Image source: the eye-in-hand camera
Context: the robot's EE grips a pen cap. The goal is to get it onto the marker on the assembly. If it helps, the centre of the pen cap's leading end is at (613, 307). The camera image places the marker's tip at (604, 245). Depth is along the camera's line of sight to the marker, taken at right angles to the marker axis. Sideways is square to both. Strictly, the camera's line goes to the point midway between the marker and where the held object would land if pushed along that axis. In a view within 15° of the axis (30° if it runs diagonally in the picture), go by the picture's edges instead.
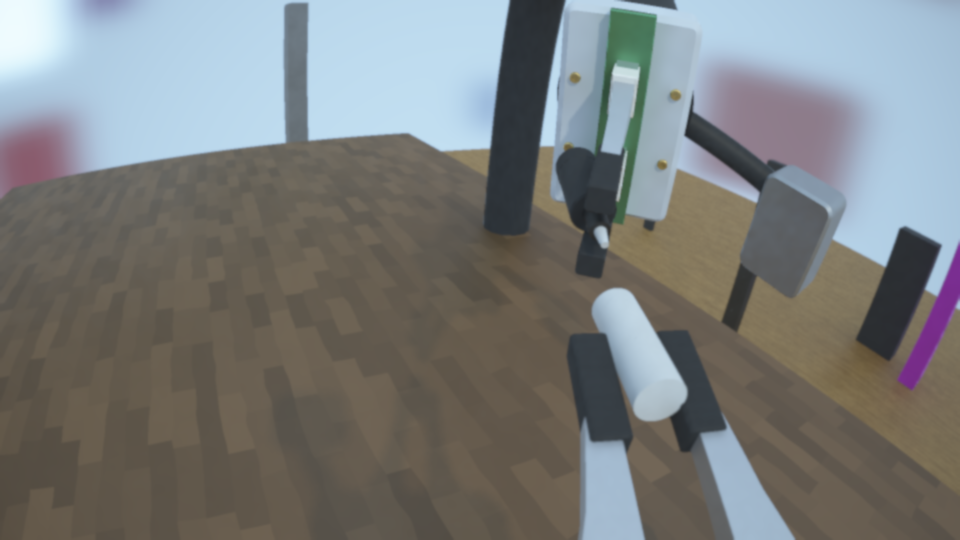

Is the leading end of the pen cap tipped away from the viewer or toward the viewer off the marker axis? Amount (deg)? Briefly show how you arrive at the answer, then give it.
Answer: Leading end at (613, 307)
30 mm back along its center line: (653, 385)
If it were straight, that would be at (640, 403)
The difference has a component of 11.4 px toward the viewer
At about 2.57 px/mm, that's 11.4 / 2.57 = 4.4 mm
Its tail end leans asin(4.4 / 30) = 8° that way, so its leading end points away from the viewer
=> 8° away

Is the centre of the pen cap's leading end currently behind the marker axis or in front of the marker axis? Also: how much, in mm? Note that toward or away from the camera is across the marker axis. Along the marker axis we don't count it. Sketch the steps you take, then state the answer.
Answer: Leading end at (613, 307), marker at (604, 245)
Gap along the axis ≈ 22.1 mm
Pushed straight on, it lands at (597, 253)
Its miss has a component of 5.8 px away from the viewer
Scale that way ≈ 2.71 px/mm
Offset = 5.8 / 2.71 = 2.1 mm
=> 2.1 mm behind

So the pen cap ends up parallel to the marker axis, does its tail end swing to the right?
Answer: no
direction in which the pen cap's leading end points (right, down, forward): [-0.07, -0.50, 0.87]
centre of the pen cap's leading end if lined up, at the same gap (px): (622, 298)
